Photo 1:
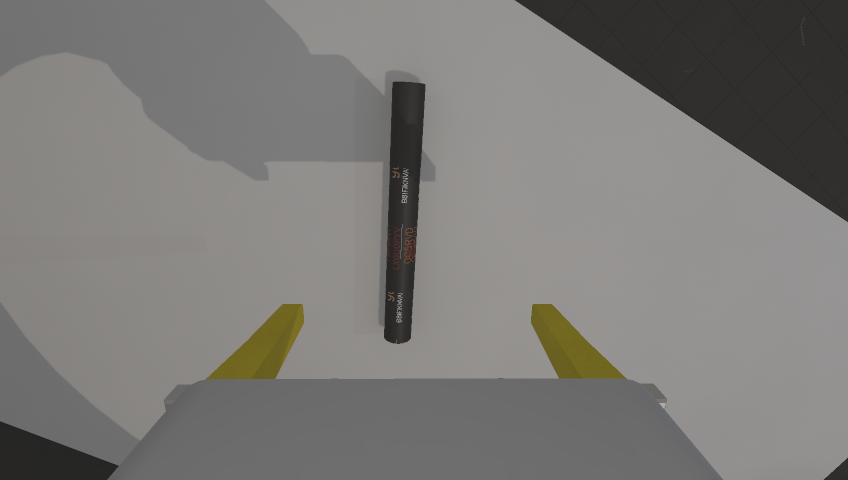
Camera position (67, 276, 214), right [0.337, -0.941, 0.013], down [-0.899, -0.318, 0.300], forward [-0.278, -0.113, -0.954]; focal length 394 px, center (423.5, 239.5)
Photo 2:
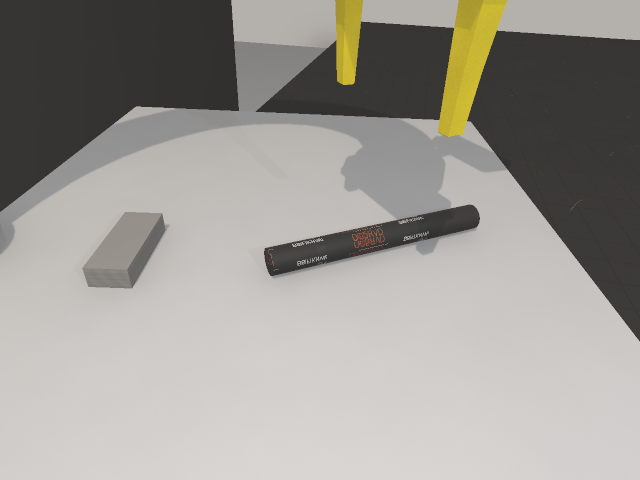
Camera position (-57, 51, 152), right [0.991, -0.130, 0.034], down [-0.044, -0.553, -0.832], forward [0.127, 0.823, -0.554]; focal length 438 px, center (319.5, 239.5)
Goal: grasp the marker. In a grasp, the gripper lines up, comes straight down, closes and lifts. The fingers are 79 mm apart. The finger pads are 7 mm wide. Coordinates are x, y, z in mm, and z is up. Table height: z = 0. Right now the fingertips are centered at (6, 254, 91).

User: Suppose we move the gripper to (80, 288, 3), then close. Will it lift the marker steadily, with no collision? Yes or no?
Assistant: Yes

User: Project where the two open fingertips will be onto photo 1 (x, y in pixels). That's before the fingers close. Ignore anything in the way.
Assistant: (325, 81) and (483, 83)

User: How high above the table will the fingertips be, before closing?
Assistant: 3 mm
